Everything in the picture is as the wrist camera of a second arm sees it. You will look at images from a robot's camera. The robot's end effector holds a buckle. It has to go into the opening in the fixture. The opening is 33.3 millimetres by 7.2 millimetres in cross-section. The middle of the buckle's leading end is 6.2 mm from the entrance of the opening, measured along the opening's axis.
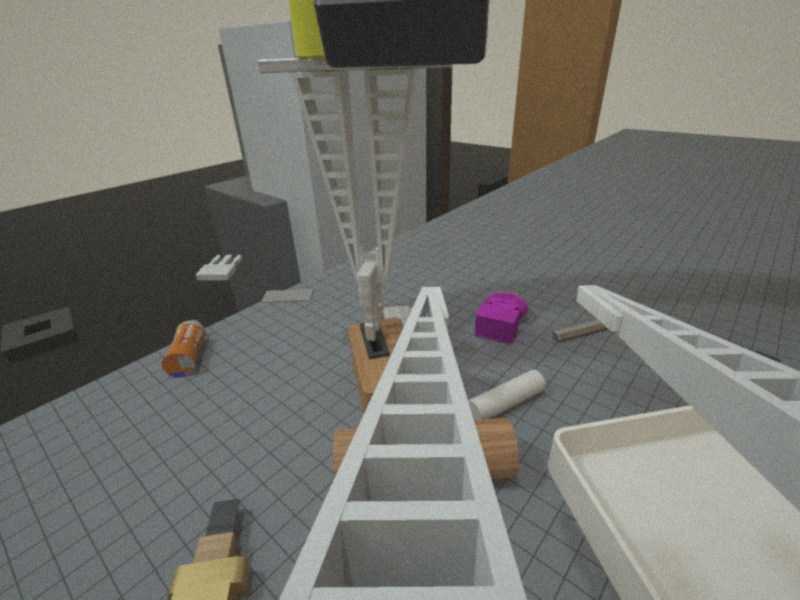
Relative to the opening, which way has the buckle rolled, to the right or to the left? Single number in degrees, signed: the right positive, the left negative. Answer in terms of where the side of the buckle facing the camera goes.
-24
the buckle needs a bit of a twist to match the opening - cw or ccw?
ccw
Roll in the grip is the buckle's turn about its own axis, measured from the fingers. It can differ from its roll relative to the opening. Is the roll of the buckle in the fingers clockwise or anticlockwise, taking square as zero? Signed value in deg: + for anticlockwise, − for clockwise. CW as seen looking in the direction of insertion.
0
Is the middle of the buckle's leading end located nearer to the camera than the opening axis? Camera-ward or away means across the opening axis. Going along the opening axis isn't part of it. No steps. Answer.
no
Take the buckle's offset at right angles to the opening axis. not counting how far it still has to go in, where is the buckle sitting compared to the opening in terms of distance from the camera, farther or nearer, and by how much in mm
farther, 2.3 mm
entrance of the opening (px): (373, 337)
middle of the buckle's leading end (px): (375, 328)
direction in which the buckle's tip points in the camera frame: [0.03, 0.86, 0.51]
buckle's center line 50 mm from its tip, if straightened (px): (370, 263)
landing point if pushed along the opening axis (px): (376, 335)
